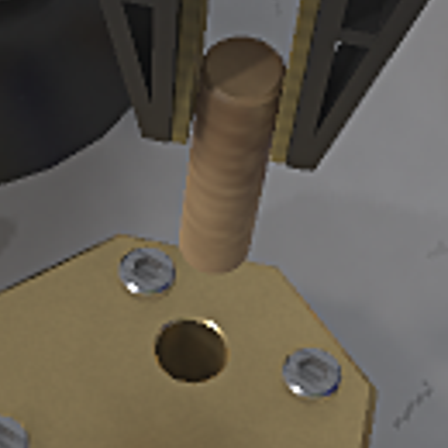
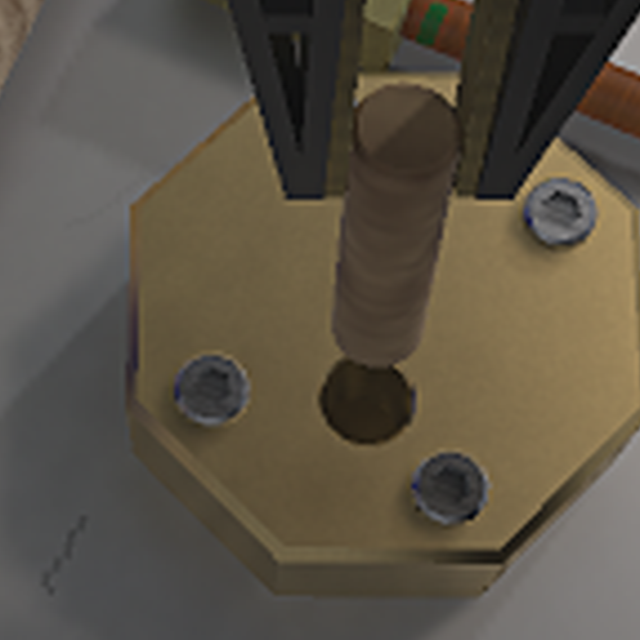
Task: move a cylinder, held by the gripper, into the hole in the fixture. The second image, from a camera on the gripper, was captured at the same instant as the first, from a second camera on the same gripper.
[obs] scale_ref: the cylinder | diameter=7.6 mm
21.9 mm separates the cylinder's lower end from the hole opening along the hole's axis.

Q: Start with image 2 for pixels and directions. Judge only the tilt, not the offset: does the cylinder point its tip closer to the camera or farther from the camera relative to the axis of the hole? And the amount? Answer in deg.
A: Closer, 6 degrees
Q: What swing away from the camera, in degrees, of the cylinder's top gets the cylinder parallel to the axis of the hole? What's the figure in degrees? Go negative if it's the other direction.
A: -6
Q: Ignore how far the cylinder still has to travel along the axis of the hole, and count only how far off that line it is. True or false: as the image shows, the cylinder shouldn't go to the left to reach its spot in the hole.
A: True
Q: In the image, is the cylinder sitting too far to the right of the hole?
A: No
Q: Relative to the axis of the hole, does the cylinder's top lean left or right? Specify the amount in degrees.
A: Left, 2 degrees
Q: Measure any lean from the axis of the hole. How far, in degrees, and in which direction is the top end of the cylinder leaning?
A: 2° to the left
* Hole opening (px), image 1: [191, 349]
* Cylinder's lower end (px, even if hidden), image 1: [214, 244]
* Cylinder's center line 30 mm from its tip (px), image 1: [240, 85]
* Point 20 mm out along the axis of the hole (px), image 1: [206, 252]
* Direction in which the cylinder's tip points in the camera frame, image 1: [-0.02, 0.50, 0.87]
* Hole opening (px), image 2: [366, 399]
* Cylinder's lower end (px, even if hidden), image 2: [377, 327]
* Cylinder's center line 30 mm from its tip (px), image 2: [403, 147]
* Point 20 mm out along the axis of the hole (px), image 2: [383, 335]
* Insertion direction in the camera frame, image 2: [0.00, 0.33, 0.94]
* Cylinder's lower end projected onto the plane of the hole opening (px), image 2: [359, 397]
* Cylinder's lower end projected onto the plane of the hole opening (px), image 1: [196, 351]
